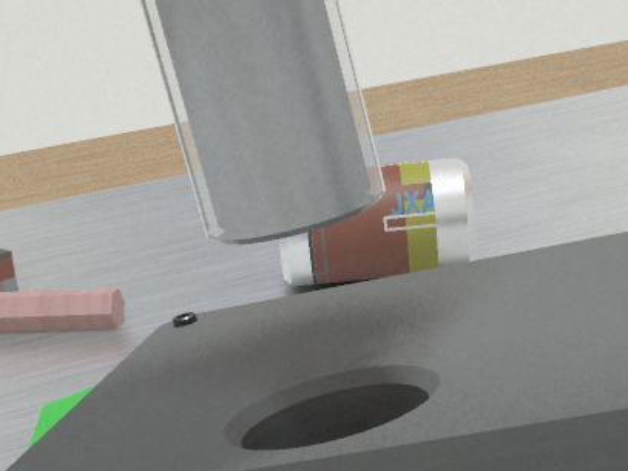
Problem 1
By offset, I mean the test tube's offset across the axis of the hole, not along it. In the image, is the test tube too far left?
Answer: No
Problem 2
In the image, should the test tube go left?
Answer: Yes
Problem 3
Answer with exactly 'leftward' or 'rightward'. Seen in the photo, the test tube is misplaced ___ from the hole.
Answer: rightward
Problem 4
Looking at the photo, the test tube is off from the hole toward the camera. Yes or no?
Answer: No
